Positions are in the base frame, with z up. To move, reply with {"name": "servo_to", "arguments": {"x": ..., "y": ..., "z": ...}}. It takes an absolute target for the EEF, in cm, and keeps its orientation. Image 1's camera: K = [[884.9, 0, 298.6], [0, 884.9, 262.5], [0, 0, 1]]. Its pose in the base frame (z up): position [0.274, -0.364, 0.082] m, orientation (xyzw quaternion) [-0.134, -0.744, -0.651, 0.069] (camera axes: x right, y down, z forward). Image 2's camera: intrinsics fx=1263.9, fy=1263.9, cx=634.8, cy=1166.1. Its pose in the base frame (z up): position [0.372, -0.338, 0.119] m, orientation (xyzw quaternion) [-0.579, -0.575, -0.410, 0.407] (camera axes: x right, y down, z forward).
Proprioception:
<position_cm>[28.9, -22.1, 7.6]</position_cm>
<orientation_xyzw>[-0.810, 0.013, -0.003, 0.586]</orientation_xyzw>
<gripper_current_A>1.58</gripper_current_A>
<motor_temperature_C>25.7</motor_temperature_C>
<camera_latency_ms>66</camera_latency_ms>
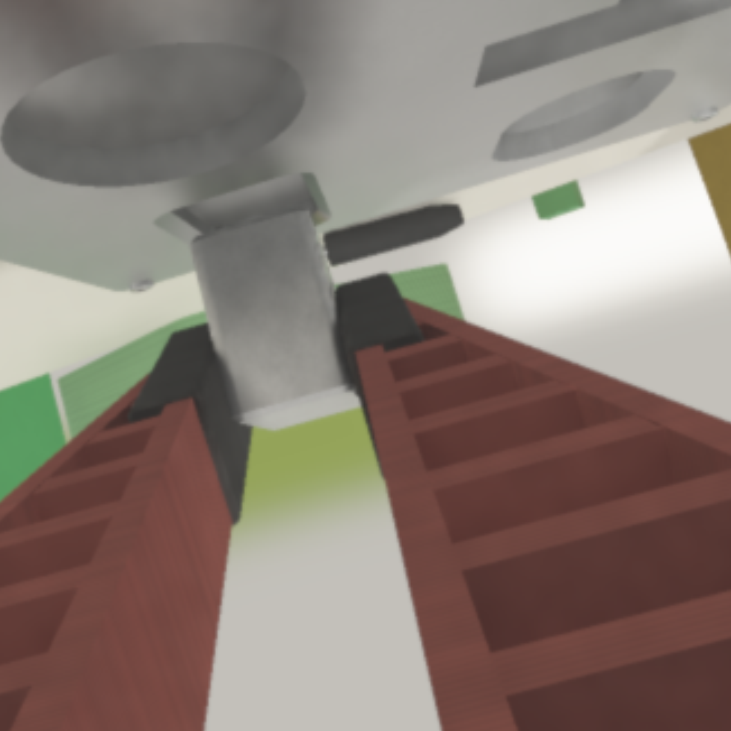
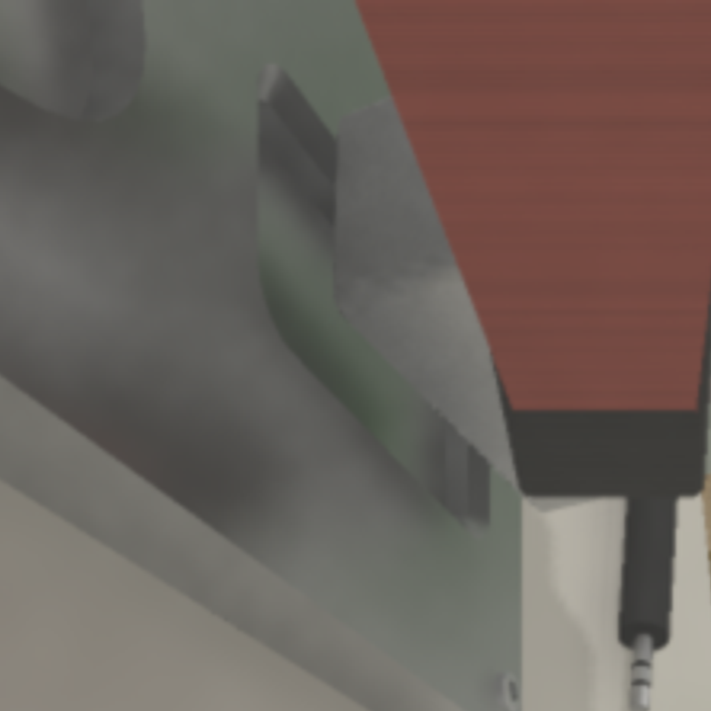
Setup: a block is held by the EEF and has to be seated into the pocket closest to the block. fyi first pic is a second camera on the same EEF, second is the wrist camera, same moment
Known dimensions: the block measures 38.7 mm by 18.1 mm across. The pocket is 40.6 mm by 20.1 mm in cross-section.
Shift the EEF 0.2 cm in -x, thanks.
{"name": "servo_to", "arguments": {"x": 28.7, "y": -22.1, "z": 7.6}}
